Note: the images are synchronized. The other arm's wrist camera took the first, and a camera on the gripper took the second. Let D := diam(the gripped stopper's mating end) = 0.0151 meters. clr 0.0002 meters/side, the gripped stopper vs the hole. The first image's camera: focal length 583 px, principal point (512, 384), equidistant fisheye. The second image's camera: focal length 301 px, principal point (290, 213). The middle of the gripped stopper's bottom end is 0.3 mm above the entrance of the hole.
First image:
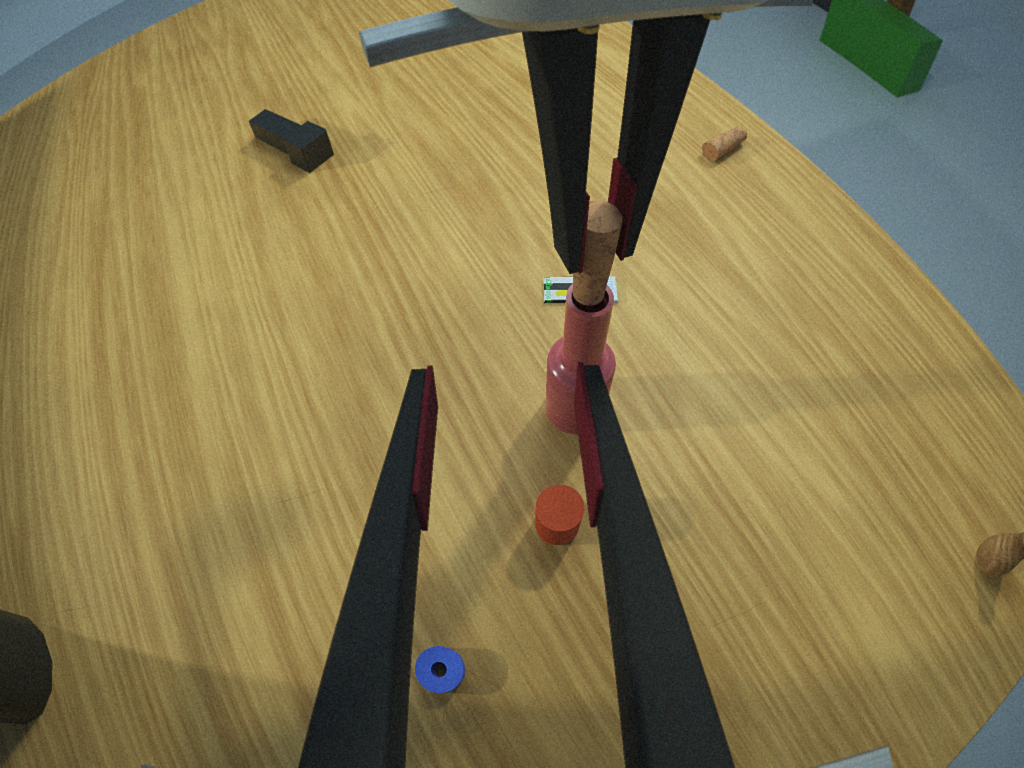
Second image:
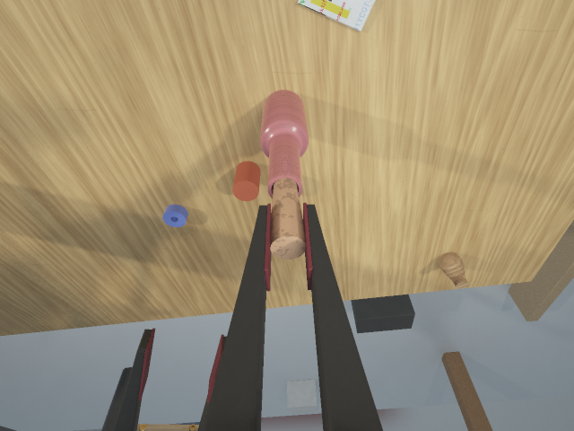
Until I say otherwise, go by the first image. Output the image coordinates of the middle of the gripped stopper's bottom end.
(588, 292)
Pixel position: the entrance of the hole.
(590, 297)
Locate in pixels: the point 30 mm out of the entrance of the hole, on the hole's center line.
(596, 248)
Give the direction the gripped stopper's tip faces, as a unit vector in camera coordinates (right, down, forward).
[0.01, 0.48, 0.88]
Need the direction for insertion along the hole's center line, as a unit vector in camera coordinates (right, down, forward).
[0.03, 0.47, 0.88]
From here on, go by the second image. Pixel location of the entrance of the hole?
(285, 189)
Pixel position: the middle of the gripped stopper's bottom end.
(285, 187)
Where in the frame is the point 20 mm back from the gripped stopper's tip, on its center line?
(286, 211)
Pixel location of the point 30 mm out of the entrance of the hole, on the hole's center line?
(285, 228)
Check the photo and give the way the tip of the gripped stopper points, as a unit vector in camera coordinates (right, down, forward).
[-0.05, -0.68, 0.73]
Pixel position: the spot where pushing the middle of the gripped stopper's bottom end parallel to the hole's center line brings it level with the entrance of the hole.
(285, 186)
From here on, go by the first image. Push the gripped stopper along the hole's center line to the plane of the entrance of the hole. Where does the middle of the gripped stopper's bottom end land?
(588, 293)
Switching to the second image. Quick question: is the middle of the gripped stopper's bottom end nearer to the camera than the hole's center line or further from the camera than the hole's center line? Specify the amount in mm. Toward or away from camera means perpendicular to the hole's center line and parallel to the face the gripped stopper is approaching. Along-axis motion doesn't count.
2.1 mm nearer
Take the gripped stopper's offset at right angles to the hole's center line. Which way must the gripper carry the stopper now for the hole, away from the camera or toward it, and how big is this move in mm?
Away from the camera, 2.1 mm.
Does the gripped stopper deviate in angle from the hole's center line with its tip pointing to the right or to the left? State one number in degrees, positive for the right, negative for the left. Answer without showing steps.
-1
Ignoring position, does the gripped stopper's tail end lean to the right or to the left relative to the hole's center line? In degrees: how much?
1° right
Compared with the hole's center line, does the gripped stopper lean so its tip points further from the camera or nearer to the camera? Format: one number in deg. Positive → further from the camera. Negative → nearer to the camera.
0
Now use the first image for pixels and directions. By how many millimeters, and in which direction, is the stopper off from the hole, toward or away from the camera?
1.9 mm away from the camera
